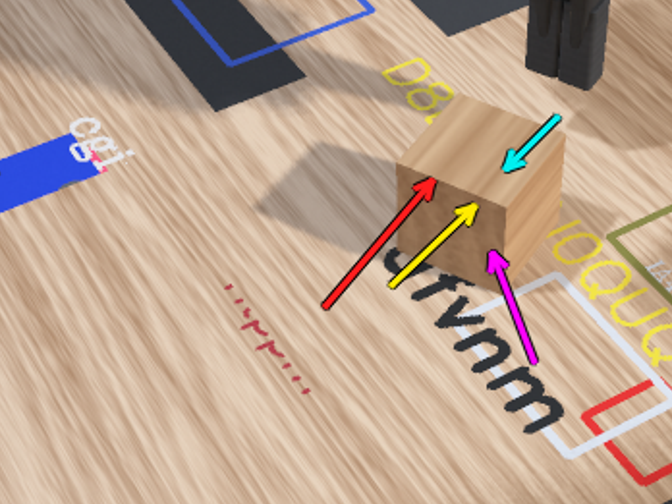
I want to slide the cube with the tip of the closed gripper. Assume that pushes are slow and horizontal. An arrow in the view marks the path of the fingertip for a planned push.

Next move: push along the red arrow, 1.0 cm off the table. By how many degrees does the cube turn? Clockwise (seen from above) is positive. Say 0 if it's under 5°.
41
